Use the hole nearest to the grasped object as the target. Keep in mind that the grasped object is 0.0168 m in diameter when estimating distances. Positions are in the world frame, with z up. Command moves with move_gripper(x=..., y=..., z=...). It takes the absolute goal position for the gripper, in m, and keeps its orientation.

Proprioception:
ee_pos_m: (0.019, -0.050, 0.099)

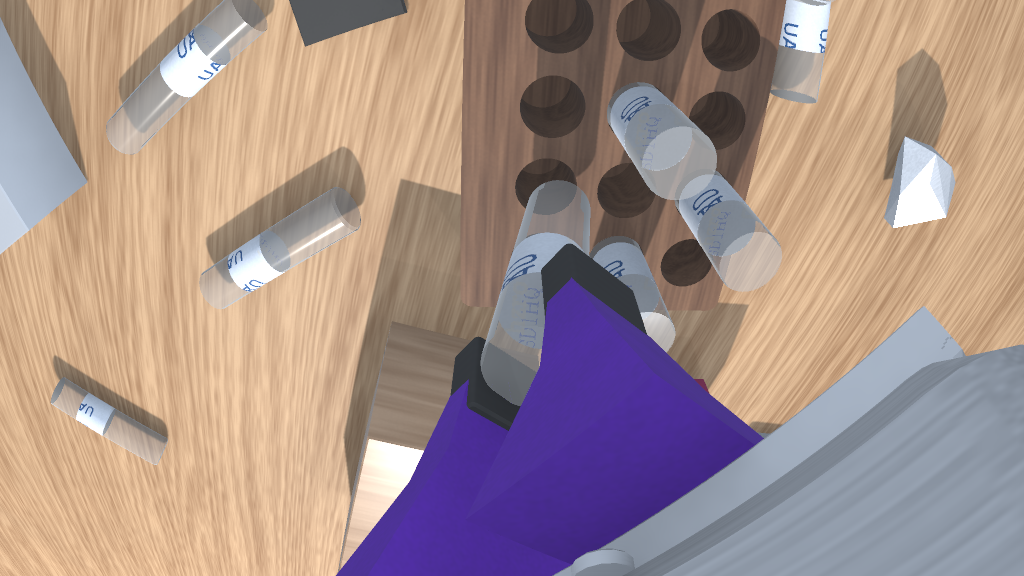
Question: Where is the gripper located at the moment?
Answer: (0.019, -0.050, 0.099)
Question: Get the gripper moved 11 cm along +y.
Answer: move_gripper(x=0.019, y=0.060, z=0.099)
